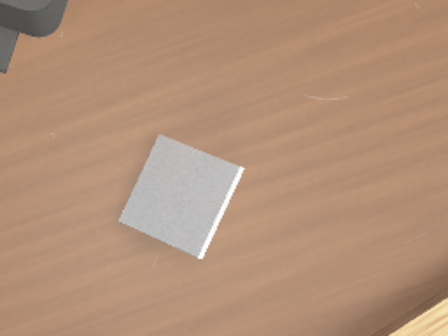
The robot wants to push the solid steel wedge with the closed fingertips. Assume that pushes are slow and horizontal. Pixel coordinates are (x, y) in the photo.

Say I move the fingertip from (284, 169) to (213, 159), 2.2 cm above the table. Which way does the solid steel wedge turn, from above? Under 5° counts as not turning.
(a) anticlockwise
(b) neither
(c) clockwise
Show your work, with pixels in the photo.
In the photo, it goes mostly left.
The center of mass is at (189, 200).
The push's line passes above the center of mass.
Pushing left, above the center of mass, turns it counterclockwise.
Answer: a
